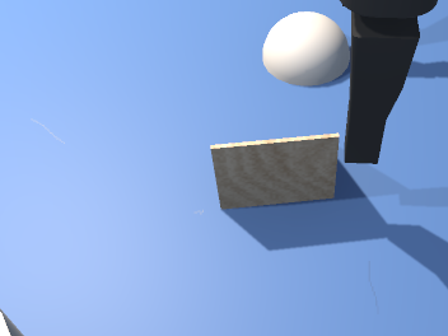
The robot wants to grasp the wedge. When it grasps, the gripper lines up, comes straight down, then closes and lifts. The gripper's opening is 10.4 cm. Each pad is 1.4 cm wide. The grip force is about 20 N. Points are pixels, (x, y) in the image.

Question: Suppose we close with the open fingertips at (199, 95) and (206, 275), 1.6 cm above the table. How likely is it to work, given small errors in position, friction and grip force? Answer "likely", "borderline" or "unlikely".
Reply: borderline
